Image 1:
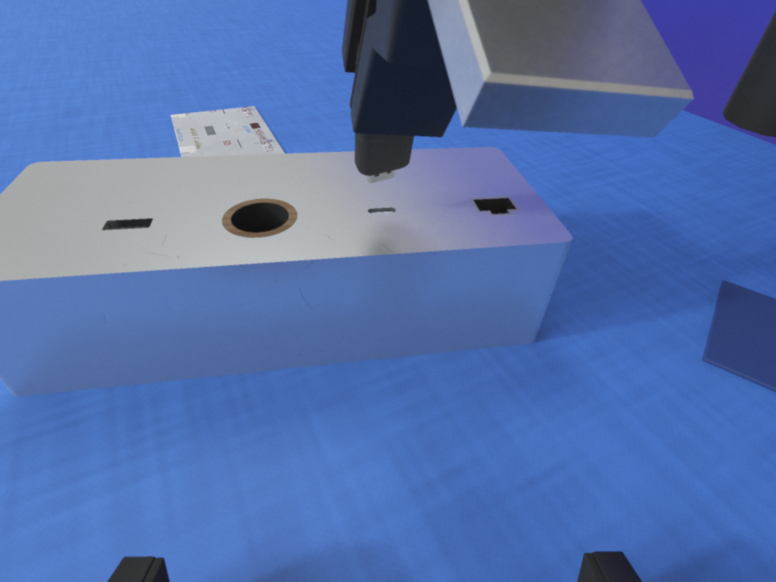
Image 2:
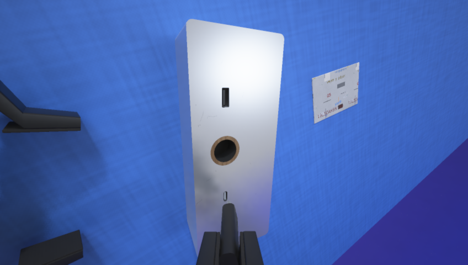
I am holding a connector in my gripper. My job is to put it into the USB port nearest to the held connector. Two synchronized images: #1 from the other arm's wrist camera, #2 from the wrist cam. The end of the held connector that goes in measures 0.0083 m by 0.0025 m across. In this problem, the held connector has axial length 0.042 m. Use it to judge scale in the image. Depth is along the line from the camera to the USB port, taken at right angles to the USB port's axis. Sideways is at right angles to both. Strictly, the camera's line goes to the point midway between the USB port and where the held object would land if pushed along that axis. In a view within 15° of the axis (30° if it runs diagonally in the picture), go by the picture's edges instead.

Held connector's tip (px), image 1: (380, 177)
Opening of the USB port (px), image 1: (382, 210)
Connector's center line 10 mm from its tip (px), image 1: (383, 154)
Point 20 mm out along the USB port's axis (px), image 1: (384, 148)
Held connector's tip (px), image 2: (230, 205)
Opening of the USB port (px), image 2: (225, 196)
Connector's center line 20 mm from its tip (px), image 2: (230, 228)
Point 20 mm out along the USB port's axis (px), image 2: (237, 214)
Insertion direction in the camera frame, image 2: [-0.44, -0.24, 0.87]
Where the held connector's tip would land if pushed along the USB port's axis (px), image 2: (223, 195)
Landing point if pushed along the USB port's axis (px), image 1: (379, 213)
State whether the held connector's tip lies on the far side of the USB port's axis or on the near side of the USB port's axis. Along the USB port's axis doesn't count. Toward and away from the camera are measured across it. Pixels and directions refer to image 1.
Near side
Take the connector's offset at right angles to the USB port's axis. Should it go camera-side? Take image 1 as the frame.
No.
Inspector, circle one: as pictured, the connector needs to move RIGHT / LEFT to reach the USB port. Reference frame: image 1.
Right
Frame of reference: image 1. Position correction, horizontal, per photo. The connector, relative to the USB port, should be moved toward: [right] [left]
Right
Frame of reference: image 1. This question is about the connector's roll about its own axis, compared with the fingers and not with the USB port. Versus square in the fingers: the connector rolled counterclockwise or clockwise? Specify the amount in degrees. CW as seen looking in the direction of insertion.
12 deg counterclockwise
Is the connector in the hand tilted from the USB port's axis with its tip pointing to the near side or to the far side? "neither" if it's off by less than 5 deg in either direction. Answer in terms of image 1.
Far side
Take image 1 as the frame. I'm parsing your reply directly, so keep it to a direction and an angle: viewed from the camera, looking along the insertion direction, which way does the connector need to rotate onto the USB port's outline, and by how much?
clockwise 12°
